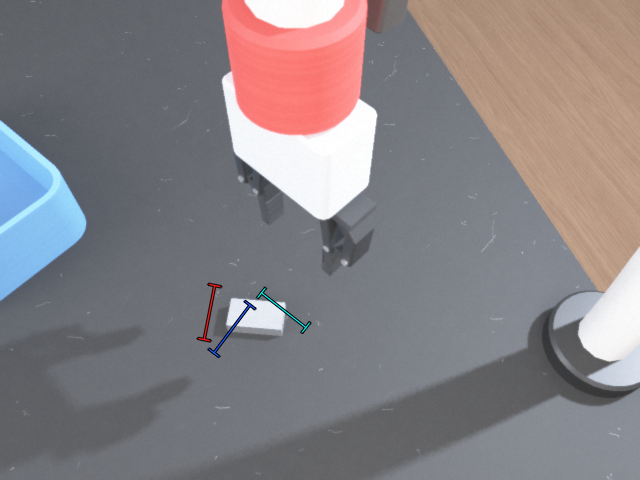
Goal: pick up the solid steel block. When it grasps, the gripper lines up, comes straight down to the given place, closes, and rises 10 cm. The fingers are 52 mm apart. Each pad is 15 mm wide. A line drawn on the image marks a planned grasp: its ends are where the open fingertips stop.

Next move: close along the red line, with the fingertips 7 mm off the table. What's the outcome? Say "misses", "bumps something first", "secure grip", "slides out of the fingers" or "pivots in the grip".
misses
